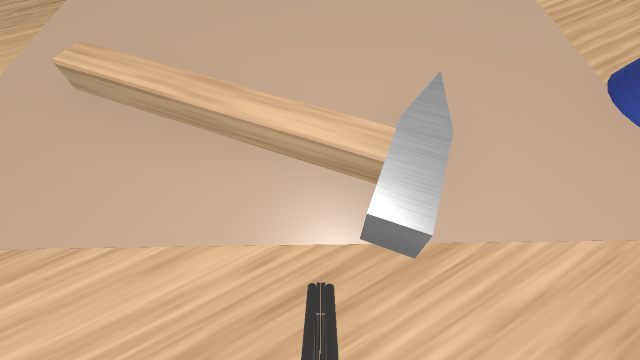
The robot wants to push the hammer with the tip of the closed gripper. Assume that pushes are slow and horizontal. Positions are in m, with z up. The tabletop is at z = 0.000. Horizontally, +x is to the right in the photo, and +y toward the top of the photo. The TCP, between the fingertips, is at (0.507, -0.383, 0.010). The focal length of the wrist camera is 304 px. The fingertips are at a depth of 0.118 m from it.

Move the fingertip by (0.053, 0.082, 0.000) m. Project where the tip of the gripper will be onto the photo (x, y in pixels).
(419, 145)

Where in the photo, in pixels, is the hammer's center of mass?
(384, 157)

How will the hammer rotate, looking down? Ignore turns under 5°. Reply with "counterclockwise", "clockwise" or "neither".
counterclockwise
